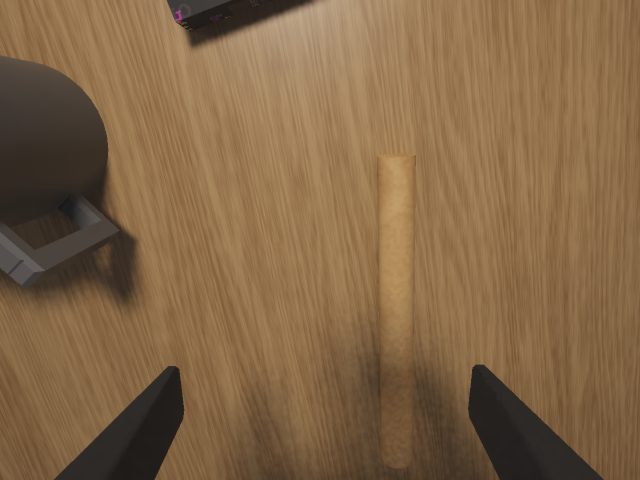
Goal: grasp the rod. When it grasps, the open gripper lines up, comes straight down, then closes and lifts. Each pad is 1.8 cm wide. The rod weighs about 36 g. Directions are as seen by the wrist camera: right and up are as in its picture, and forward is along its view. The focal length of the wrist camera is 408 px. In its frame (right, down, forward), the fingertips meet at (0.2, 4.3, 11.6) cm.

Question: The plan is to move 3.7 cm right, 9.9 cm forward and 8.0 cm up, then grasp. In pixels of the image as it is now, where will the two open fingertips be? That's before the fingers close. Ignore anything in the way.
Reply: (315, 169) and (470, 167)

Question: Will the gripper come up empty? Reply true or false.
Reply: false

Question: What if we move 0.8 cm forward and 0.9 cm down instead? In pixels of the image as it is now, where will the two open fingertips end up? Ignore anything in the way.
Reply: (190, 409) and (460, 408)

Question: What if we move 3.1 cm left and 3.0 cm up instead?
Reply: (71, 284) and (359, 282)

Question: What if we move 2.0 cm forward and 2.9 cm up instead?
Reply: (202, 281) and (448, 279)

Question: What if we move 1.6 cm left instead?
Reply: (125, 390) and (413, 388)

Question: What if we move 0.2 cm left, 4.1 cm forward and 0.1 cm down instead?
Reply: (213, 353) and (426, 352)

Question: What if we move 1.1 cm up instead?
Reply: (181, 350) and (470, 349)

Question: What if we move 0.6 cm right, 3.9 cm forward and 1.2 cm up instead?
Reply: (232, 322) and (448, 321)

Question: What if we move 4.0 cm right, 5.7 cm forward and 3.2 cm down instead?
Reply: (320, 415) and (514, 414)
